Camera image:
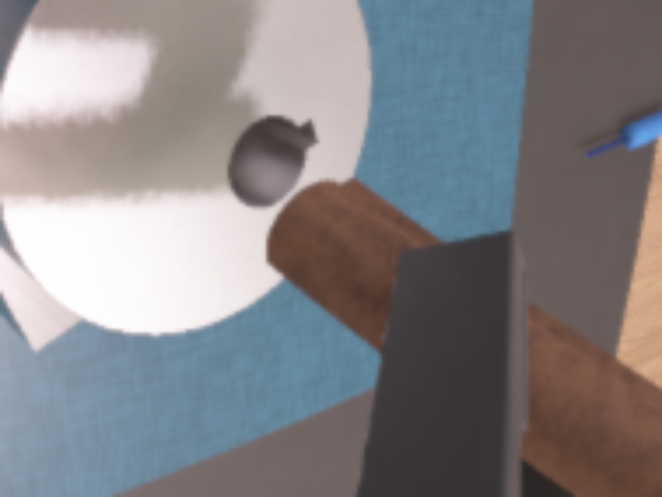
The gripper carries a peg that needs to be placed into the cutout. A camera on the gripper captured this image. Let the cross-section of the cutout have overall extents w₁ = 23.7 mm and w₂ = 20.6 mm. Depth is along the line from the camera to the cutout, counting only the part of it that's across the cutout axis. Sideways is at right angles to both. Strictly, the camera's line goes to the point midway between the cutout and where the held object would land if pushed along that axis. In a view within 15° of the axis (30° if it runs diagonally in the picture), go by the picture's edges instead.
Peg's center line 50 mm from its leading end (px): x=526, y=388
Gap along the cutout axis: 31.5 mm
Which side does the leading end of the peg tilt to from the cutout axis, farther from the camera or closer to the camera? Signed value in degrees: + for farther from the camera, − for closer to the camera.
-18
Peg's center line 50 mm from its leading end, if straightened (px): x=516, y=331
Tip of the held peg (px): x=299, y=221
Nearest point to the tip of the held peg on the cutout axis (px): x=369, y=212
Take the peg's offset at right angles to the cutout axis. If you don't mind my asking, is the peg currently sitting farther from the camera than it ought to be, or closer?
closer
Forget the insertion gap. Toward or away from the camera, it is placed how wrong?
Too much toward the camera
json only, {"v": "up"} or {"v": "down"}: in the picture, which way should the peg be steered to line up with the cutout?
{"v": "up"}
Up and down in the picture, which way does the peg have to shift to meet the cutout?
Up
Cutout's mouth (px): x=268, y=162
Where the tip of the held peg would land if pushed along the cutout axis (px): x=201, y=166
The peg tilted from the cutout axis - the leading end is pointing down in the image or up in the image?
Up
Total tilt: 20°
